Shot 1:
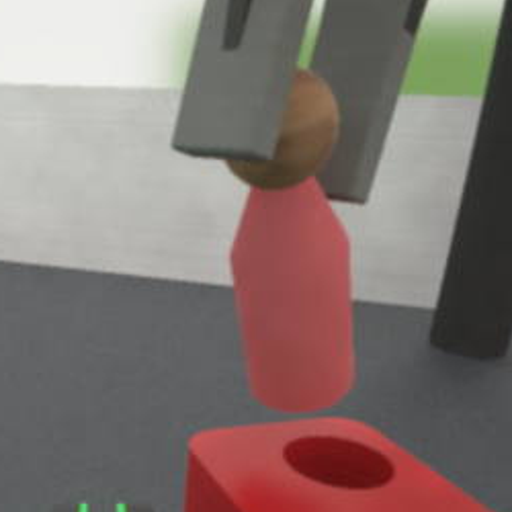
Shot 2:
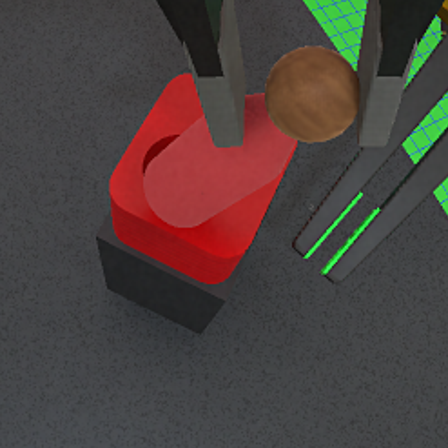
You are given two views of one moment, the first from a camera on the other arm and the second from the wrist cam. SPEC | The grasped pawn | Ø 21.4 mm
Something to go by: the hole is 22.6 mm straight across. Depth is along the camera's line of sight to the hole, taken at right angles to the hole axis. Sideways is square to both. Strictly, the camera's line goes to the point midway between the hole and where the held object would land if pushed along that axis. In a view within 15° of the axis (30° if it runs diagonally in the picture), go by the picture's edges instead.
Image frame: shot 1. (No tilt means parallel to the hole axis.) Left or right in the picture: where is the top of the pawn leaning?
Left
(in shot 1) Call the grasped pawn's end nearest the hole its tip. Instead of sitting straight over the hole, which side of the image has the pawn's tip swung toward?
Right
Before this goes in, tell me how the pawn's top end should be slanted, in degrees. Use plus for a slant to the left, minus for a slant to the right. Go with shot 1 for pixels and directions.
-10°
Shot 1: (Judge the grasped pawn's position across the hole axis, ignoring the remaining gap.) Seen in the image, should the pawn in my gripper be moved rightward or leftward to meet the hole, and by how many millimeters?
Rightward, 10.3 mm
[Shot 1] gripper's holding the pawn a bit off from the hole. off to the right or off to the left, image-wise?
to the left
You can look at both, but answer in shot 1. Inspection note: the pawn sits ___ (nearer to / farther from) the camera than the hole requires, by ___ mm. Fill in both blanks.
Farther from, 6.9 mm
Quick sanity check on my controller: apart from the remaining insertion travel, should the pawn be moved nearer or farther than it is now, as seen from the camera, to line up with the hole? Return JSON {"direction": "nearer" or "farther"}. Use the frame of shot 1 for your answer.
{"direction": "nearer"}
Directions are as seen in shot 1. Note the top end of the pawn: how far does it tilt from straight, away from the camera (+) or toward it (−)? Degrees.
-22°
